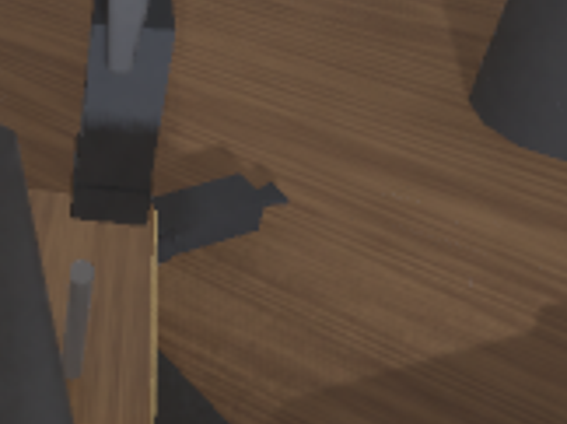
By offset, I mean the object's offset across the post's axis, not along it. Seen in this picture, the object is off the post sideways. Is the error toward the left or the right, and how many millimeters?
Toward the right, 3.8 mm

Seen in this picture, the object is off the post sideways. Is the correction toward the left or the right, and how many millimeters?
Toward the left, 3.8 mm

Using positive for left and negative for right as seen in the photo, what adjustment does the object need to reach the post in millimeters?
+3.8 mm
